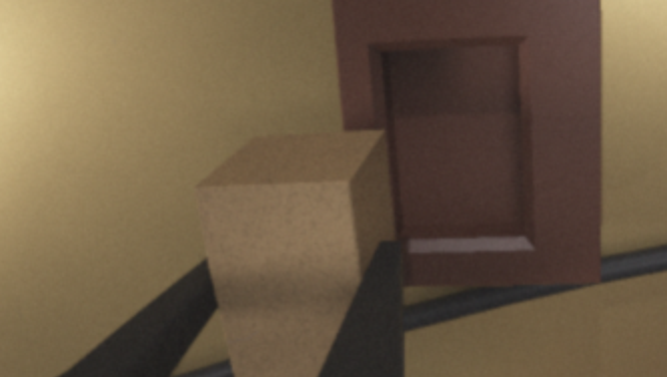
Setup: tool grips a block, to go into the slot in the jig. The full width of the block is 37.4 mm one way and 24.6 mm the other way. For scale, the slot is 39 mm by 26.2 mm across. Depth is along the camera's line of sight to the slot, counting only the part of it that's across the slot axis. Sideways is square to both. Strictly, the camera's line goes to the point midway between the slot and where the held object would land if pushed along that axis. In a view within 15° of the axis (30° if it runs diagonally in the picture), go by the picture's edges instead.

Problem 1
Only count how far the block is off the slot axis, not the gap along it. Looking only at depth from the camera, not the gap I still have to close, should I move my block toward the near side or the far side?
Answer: Toward the near side.
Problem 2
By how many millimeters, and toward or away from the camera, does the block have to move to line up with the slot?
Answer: 21 mm toward the camera.
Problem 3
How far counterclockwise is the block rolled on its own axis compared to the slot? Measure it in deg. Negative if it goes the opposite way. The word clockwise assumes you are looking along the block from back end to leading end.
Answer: 0
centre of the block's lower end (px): [330, 228]
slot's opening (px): [453, 149]
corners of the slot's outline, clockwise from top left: [378, 52], [518, 46], [524, 240], [396, 243]
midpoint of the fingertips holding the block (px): [311, 253]
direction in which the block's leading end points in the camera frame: [0.02, -0.38, 0.93]
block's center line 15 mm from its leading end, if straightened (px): [309, 262]
